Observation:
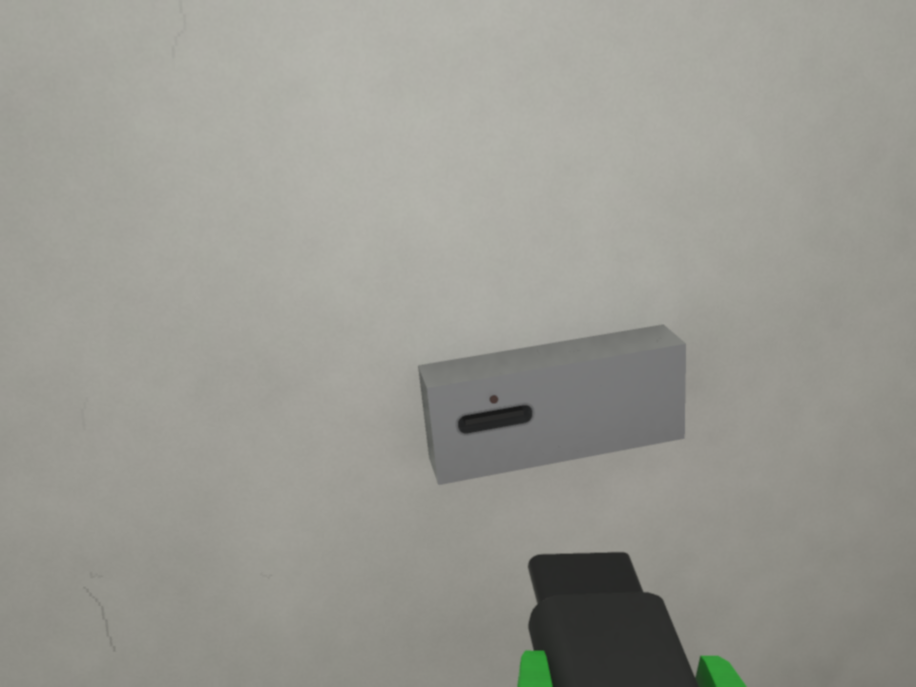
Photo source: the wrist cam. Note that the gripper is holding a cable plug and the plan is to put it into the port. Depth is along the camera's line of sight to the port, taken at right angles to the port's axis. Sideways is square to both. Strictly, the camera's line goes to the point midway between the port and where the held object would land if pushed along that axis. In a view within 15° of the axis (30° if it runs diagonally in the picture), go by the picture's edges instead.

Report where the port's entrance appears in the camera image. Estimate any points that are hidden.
(495, 419)

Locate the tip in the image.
(578, 561)

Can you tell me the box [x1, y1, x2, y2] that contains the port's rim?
[457, 404, 532, 433]

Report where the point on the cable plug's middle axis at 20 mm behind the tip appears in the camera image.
(613, 667)

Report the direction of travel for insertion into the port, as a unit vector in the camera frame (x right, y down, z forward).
[-0.20, -0.37, 0.91]

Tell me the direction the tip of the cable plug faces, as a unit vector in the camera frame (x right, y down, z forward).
[-0.13, -0.56, 0.82]

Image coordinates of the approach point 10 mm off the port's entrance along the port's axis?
(506, 439)

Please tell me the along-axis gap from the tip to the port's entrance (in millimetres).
59.7 mm

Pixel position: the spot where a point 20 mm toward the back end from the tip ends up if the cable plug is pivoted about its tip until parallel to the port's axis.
(624, 645)

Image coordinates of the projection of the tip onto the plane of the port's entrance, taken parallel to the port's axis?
(492, 402)

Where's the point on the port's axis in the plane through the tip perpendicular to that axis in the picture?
(581, 582)

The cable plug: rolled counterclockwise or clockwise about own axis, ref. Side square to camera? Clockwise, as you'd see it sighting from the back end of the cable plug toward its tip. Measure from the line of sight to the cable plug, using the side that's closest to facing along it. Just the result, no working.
clockwise

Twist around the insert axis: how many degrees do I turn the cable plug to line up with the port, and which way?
10°, counterclockwise

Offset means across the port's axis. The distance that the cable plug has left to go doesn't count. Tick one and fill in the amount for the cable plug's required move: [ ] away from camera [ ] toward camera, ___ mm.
Away from camera, 4.2 mm

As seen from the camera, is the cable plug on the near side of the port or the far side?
near

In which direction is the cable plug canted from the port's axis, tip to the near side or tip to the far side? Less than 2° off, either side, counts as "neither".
near side

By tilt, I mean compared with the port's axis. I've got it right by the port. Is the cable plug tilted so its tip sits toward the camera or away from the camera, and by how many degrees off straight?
Tip toward the camera, 9°

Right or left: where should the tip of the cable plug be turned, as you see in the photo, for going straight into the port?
left

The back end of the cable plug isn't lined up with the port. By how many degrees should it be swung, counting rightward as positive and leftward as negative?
+8°
